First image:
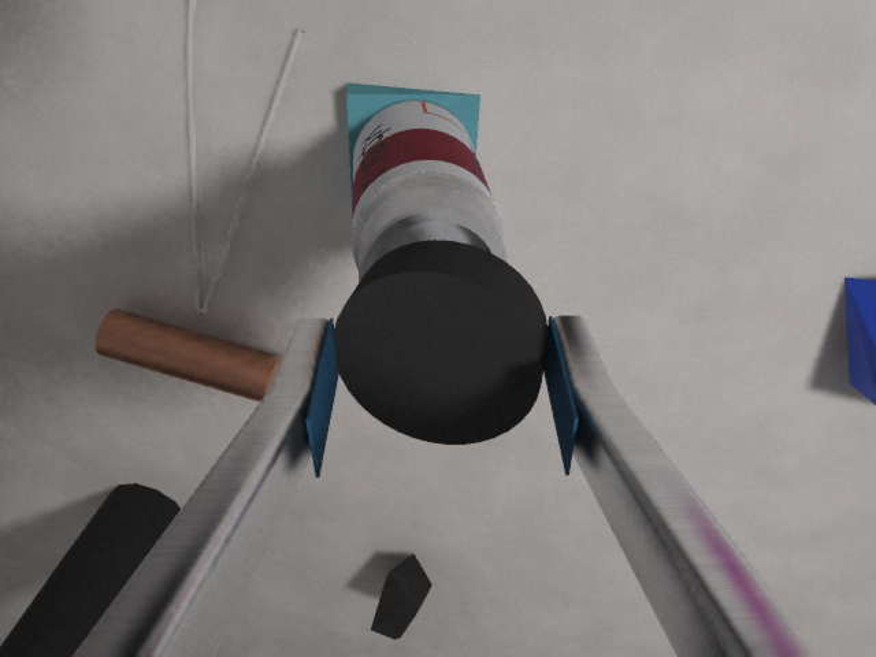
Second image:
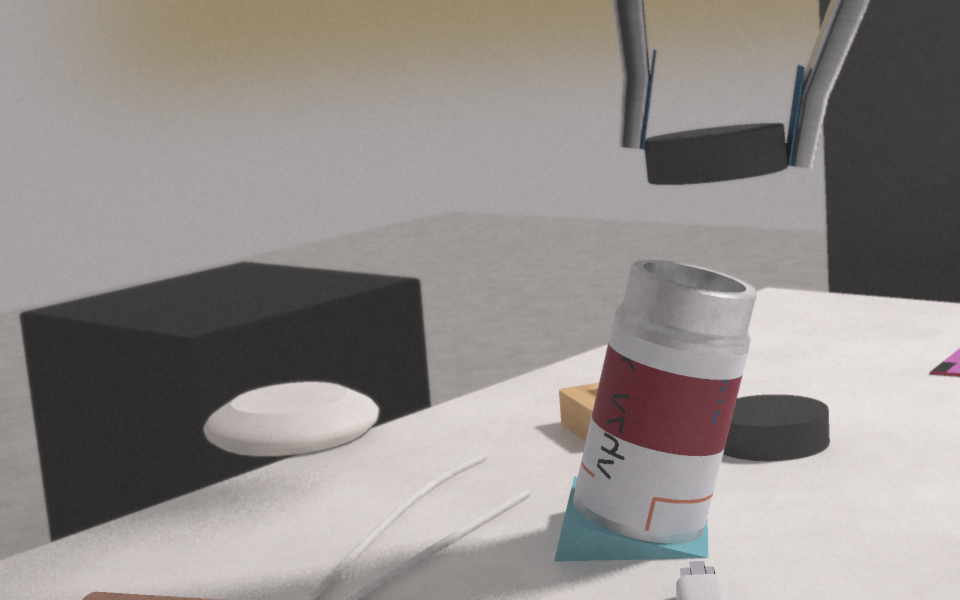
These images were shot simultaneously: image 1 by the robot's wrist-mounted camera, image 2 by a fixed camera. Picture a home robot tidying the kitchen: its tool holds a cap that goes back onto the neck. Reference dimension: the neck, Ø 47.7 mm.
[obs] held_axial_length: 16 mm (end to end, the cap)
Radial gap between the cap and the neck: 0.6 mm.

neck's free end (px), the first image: x=434, y=277
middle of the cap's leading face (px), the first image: x=448, y=329
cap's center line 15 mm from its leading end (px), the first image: x=435, y=363
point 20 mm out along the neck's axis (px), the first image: x=440, y=313
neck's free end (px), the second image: x=694, y=277
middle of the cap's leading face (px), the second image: x=717, y=174
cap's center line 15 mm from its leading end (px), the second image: x=713, y=134
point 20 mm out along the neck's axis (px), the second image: x=706, y=225
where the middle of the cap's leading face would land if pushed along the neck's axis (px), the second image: x=694, y=272
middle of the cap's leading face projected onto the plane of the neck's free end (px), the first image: x=434, y=255
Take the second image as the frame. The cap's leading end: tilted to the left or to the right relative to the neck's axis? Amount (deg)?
right, 19°
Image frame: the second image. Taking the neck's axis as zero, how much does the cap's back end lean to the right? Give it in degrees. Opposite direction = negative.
-19
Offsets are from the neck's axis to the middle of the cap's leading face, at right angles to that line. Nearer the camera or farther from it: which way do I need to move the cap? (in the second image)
Nearer the camera.
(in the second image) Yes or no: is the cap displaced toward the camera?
No
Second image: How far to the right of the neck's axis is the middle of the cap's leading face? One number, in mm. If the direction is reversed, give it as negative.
-0.5
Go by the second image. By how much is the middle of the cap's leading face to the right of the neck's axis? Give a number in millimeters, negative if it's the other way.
-0.5
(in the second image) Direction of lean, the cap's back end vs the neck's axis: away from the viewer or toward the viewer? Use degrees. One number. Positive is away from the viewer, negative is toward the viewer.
1
